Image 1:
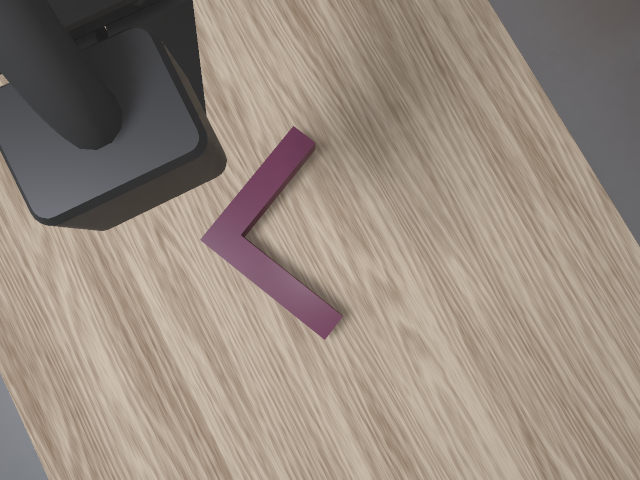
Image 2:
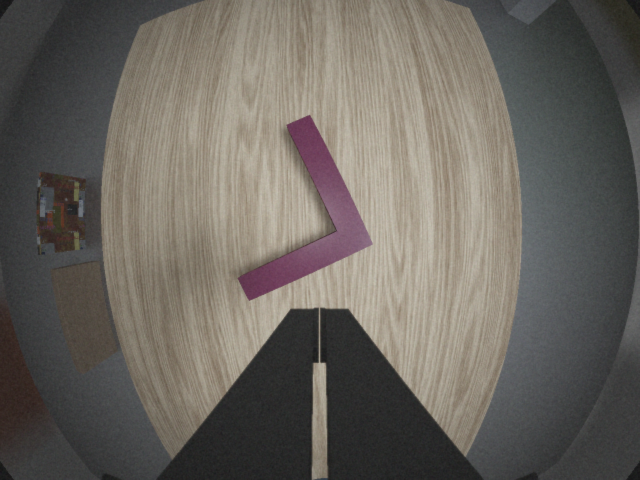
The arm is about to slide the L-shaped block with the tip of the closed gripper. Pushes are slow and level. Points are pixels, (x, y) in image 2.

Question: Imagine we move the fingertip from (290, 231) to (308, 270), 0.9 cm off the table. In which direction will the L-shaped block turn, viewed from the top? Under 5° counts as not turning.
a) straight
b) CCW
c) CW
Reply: b
